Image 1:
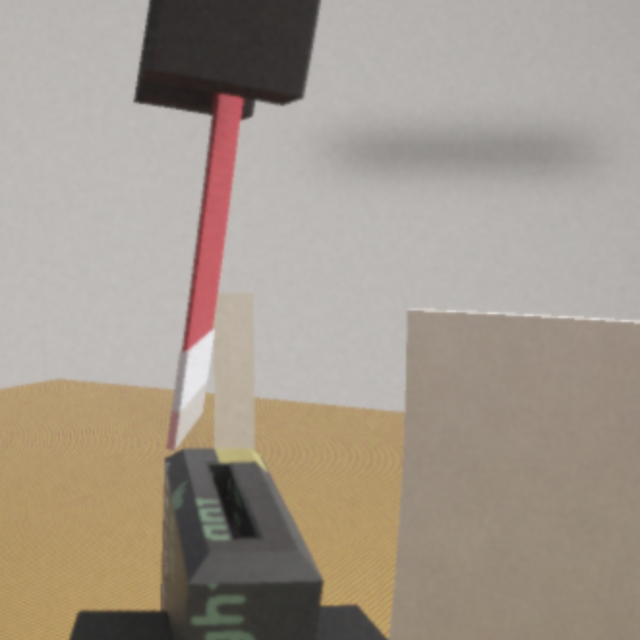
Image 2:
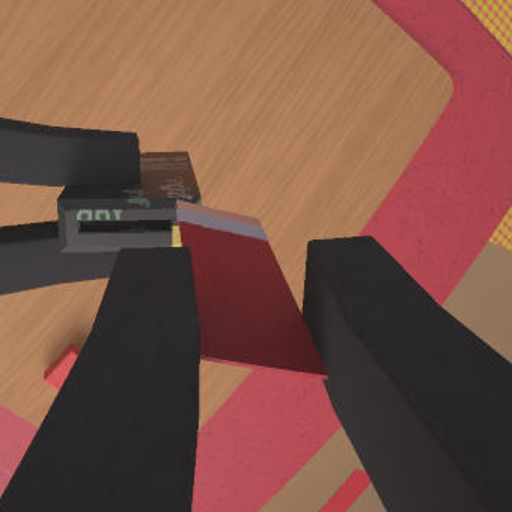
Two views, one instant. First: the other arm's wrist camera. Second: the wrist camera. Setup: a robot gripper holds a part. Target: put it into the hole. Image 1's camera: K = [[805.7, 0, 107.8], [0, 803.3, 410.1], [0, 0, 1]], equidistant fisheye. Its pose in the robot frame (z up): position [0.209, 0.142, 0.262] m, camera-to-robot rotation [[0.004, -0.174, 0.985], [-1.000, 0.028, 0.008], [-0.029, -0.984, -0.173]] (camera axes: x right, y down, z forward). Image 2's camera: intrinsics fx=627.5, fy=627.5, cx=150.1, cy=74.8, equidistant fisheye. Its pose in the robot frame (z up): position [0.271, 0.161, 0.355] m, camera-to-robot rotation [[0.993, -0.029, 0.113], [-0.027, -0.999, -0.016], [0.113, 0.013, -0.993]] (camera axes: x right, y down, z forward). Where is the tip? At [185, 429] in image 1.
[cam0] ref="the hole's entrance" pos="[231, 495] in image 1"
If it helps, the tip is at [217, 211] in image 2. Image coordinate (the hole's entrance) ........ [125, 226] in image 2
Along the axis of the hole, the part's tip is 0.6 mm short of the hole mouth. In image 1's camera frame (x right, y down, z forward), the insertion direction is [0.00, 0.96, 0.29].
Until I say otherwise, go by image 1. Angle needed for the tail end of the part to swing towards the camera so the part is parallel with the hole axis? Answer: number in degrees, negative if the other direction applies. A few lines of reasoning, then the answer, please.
If it were straight, the part would be seen about 72° from end-on
It's seen about 73° from end-on
Its tail end leans 73 - 72 = 1° further from the camera, so its tip points nearer to the camera
=> 1

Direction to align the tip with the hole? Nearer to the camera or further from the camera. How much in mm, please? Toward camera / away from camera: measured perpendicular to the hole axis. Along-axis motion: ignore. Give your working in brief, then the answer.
Image 1: tip at [185, 429], hole at [231, 495]
Image 2: tip at [217, 211], hole at [125, 226]
Let g be the gap along the axis, d the offset away from image 1's camera, and s the offset to the right in image 1
s ≈ -4.7 mm
In image 1 it looks 6.9 mm out along the axis: 0.92 g + 0.39 d + 0.01 s = 6.9
In image 2 it looks 16.2 mm across the axis (right is positive): 1.0 d + 0.07 s = 16.2
Solving: g = 0.5 mm, d = 16.5 mm
=> 16.5 mm nearer

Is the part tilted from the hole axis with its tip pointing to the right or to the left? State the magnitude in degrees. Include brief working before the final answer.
Tip at [185, 429]
30 mm back along its center line: [223, 150]
If it were straight, that would be at [191, 148]
The difference has a component of 32.1 px to the right
At about 9.81 px/mm, that's 32.1 / 9.81 = 3.3 mm
Its tail end leans asin(3.3 / 30) = 6° that way, so its tip points to the left
=> 6 degrees left

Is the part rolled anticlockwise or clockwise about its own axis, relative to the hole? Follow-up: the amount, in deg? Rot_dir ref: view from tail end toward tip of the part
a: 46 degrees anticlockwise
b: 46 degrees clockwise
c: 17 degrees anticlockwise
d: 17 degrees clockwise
d

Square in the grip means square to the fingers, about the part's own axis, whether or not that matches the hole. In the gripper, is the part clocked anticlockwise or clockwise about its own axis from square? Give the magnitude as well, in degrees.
17 degrees clockwise
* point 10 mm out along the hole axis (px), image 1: [236, 387]
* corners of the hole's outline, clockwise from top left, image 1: [208, 461], [229, 461], [259, 537], [232, 537]
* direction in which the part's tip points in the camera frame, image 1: [-0.11, 0.96, 0.27]
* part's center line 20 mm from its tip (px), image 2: [231, 258]
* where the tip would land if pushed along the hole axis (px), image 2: [217, 210]
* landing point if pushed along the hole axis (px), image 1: [185, 434]

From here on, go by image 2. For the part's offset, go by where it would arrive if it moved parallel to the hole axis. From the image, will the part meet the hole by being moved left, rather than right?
Yes

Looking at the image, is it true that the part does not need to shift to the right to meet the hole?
Yes
